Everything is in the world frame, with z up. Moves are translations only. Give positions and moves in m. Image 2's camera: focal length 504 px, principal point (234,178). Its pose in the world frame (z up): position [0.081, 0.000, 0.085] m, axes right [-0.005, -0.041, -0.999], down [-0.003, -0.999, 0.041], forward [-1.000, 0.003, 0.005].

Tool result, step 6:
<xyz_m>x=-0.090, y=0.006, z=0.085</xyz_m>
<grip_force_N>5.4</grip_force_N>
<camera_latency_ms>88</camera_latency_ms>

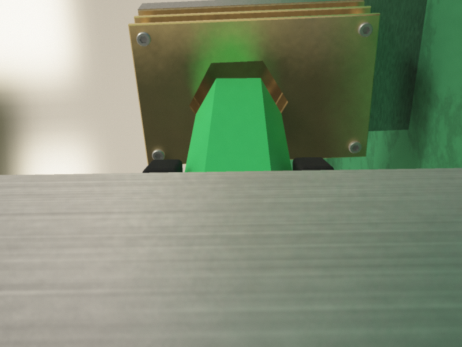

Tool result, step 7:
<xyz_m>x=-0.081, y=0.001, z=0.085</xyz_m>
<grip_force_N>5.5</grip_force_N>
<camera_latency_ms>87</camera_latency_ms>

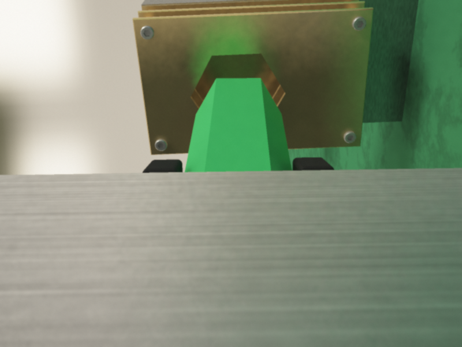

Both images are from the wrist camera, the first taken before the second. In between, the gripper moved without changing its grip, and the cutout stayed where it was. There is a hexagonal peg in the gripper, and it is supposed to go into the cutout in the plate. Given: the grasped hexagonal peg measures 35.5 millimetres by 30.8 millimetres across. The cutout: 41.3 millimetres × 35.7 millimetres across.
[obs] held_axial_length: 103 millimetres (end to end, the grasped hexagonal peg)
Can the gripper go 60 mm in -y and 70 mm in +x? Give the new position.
x=-0.011, y=-0.059, z=0.085
